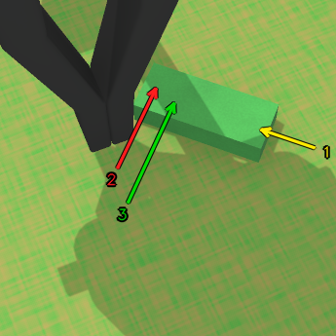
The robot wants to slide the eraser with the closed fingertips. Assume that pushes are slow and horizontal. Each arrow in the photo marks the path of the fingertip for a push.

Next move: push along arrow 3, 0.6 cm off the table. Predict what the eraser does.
It slides, and turns clockwise by about 35° (seen from above).
